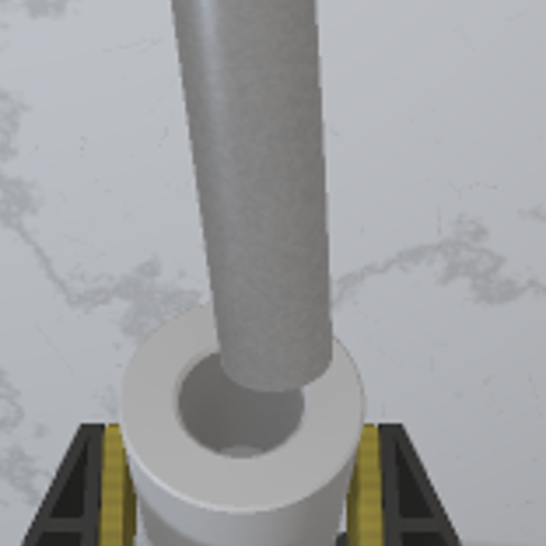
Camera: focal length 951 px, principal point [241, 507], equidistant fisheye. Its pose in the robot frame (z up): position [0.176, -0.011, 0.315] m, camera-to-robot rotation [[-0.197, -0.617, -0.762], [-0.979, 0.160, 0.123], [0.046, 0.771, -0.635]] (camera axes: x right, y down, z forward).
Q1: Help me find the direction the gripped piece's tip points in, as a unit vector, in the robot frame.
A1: [-0.99, 0.11, 0.04]

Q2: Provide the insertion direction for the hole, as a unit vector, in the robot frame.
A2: [-0.95, 0.18, -0.26]

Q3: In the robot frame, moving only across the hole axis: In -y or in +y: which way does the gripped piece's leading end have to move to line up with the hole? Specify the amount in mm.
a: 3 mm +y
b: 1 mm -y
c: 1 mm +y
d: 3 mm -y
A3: a

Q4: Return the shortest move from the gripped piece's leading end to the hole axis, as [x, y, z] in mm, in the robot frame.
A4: [0.5, 3.1, 0.1]

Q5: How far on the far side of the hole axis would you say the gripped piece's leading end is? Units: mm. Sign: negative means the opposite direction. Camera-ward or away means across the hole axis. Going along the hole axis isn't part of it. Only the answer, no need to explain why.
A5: 0

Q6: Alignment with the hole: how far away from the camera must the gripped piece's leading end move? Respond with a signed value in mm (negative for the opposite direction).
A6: 0

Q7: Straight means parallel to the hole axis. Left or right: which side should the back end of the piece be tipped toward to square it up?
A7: Right

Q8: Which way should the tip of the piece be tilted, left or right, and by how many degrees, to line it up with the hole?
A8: Left, 6 degrees

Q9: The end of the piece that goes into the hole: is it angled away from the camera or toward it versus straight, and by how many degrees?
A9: Toward the camera, 17°
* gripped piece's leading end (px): [276, 354]
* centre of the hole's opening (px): [241, 396]
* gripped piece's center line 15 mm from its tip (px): [263, 212]
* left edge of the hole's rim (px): [178, 395]
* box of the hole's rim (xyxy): [178, 344, 304, 452]
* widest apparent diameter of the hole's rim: 126 px
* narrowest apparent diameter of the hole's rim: 108 px
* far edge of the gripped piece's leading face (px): [278, 320]
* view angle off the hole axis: 31°
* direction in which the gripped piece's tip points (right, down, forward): [0.09, 0.66, 0.75]
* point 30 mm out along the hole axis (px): [241, 179]
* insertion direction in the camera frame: [0.00, 0.41, 0.91]
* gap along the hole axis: 7 mm
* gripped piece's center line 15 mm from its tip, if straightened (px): [282, 248]
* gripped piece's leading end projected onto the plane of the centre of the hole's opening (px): [274, 394]
